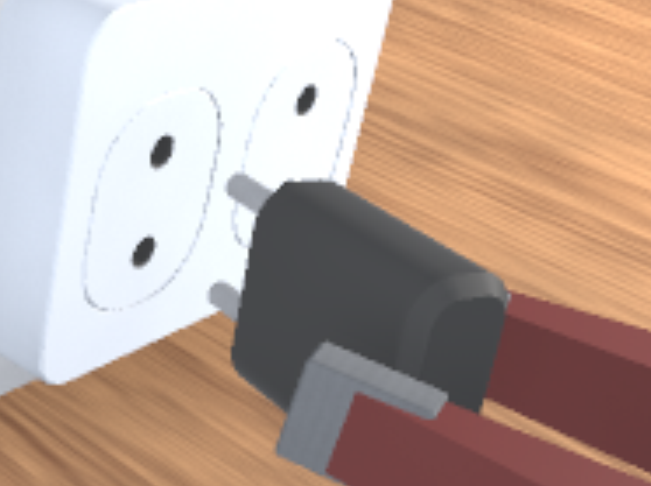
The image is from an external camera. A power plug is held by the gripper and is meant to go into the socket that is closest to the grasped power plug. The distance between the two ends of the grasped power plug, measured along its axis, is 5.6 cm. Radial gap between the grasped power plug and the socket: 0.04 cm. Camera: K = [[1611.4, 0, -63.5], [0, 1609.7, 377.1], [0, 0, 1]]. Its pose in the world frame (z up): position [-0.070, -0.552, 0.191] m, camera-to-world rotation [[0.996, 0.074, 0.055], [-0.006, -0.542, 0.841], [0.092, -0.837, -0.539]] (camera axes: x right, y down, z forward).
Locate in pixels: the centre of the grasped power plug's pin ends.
[226, 239]

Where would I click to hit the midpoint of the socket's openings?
[152, 203]

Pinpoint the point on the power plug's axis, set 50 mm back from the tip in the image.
[424, 375]

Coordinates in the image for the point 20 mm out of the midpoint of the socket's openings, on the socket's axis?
[246, 250]

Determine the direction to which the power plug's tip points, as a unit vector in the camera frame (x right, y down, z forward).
[-0.41, -0.45, 0.80]

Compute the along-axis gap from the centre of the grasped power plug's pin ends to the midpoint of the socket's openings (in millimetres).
15.7 mm

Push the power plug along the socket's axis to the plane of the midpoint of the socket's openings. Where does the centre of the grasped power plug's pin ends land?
[153, 202]

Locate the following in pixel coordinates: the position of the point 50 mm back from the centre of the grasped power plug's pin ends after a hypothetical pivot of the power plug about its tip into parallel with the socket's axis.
[496, 375]

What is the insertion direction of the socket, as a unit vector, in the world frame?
[-0.68, 0.73, 0.00]

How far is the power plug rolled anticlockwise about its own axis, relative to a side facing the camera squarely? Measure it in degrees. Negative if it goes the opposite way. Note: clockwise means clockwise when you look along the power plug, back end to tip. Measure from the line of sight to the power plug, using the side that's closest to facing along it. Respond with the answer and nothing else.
33

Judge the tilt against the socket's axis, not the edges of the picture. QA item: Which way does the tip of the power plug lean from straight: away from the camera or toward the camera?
The tip leans 20° away from the camera.

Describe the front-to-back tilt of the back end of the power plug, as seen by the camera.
Leaning toward the camera

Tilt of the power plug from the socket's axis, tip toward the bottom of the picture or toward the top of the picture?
up

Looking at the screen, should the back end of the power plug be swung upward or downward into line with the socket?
upward

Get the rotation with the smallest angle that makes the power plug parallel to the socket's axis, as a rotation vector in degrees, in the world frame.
[4, 4, 20]
